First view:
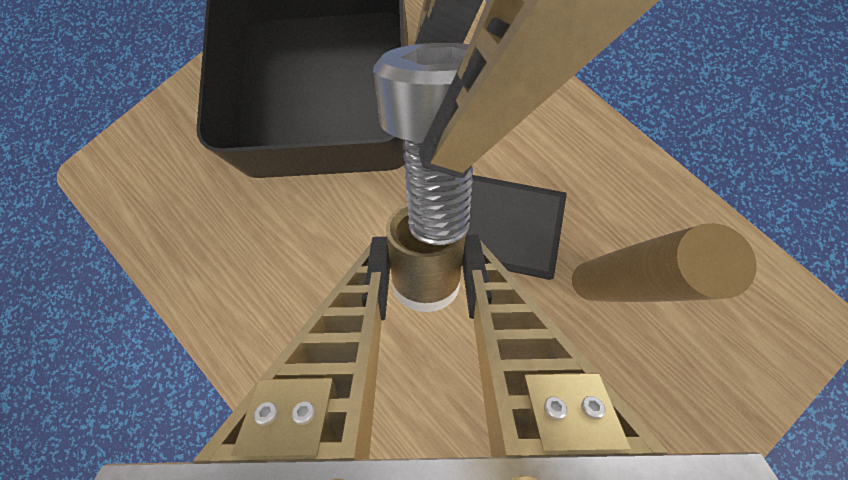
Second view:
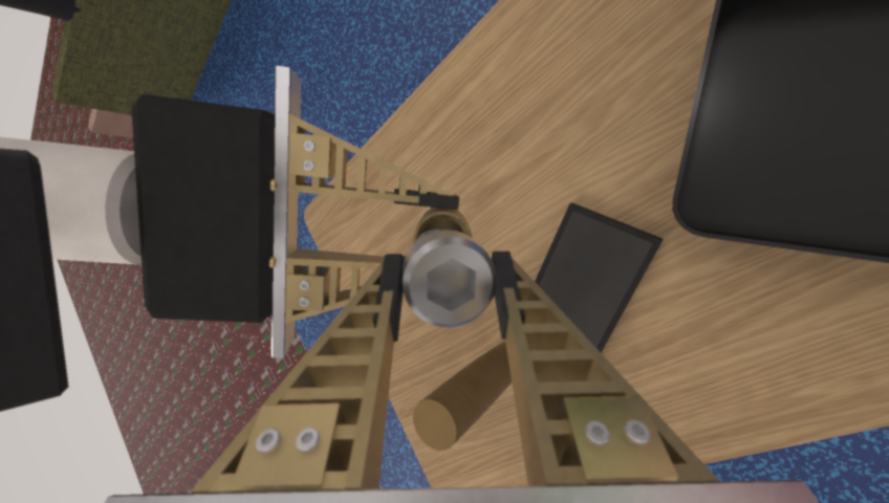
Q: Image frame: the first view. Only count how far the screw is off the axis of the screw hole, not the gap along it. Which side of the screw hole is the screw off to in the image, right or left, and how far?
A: Right, 4.3 mm

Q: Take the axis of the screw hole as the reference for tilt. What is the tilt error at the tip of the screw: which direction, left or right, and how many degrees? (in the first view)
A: Right, 2°

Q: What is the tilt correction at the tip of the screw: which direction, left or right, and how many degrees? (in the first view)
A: Left, 2°

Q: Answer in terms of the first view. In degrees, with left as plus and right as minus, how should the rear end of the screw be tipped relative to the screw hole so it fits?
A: -2°

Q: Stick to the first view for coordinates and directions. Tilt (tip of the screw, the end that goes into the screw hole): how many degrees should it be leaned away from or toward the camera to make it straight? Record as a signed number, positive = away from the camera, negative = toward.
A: 7°

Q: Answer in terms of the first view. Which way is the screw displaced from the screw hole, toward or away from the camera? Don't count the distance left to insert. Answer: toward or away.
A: toward
